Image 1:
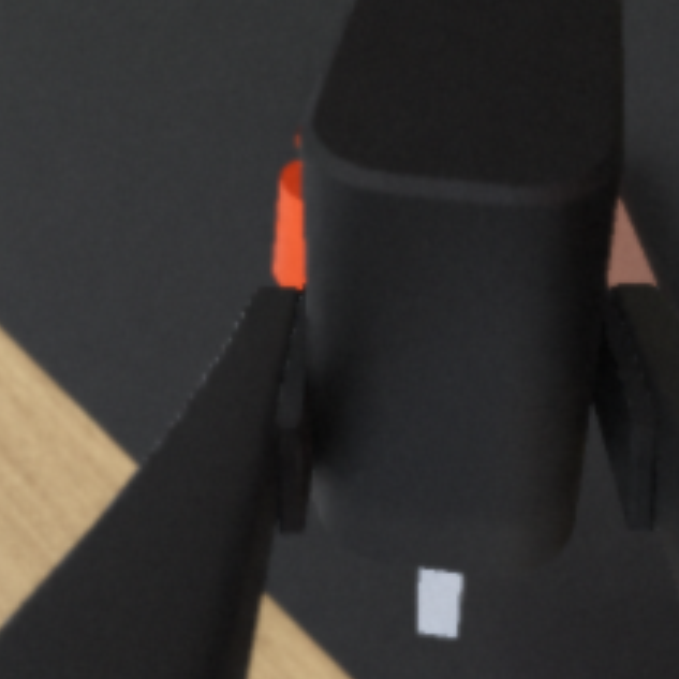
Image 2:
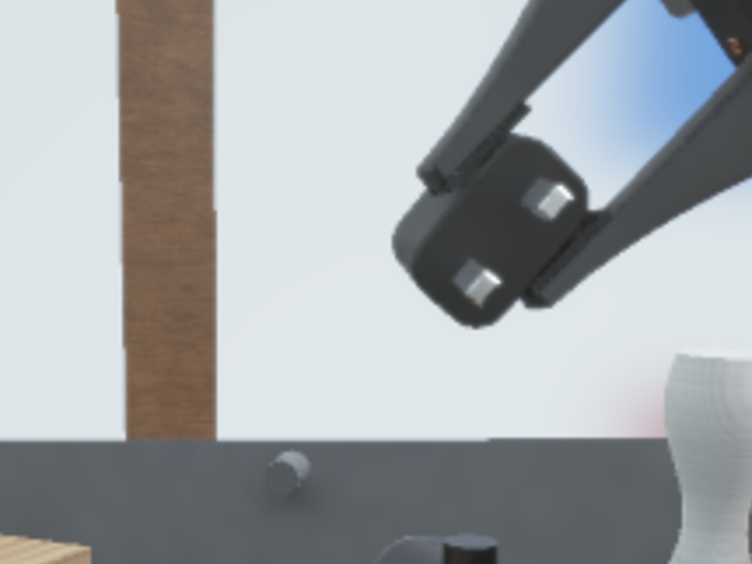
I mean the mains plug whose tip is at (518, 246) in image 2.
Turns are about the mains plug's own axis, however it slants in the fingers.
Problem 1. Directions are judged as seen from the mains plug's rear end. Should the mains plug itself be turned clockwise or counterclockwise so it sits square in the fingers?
counterclockwise

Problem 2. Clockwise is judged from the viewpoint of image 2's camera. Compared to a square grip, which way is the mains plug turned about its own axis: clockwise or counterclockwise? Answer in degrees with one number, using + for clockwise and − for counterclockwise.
-8

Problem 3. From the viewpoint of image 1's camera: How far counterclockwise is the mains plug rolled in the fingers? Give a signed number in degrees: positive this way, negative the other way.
-8
